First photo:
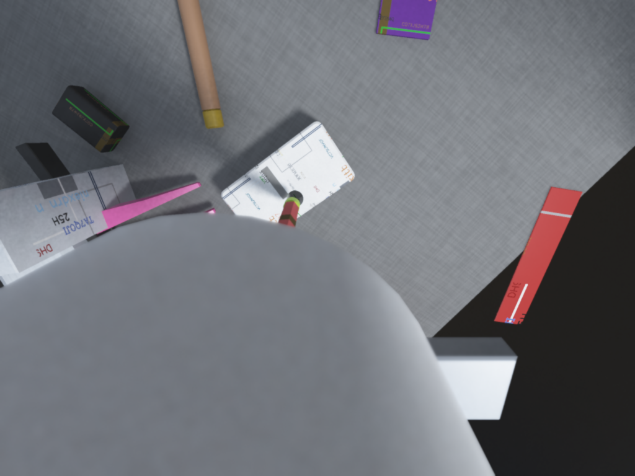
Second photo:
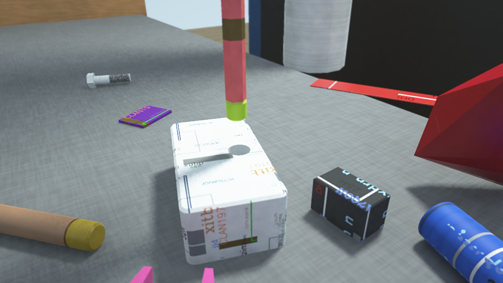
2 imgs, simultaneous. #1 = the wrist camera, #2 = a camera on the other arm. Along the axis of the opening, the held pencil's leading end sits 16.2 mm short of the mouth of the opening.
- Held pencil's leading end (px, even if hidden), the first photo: (292, 204)
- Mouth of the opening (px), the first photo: (295, 198)
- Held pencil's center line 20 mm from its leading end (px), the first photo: (289, 214)
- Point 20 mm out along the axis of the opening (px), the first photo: (292, 206)
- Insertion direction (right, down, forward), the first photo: [0.00, -0.35, 0.94]
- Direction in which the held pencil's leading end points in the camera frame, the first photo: [0.00, -0.35, 0.94]
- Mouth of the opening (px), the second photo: (239, 149)
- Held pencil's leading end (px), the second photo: (236, 118)
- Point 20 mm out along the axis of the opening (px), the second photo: (237, 109)
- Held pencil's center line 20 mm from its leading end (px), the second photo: (235, 74)
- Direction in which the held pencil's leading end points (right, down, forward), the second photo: [0.01, 0.88, 0.47]
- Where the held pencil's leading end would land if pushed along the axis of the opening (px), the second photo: (237, 150)
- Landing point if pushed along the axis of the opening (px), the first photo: (294, 197)
